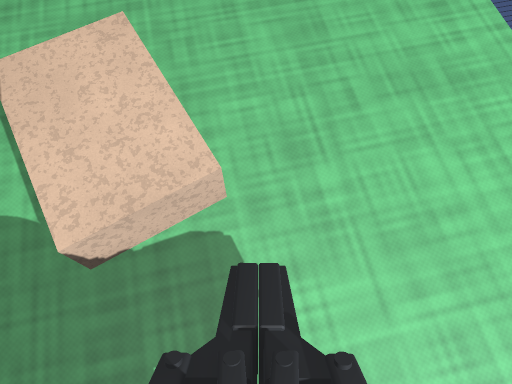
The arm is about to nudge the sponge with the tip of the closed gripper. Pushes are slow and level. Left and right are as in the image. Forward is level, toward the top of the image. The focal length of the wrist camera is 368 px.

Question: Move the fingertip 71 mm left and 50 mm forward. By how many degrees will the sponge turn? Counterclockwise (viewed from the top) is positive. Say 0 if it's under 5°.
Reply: -18

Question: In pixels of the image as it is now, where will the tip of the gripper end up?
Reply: [96, 174]

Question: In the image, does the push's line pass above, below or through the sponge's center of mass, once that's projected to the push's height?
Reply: Below it

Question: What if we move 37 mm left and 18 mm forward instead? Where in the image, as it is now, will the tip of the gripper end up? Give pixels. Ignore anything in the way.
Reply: [167, 244]

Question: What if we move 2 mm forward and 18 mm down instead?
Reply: [258, 292]
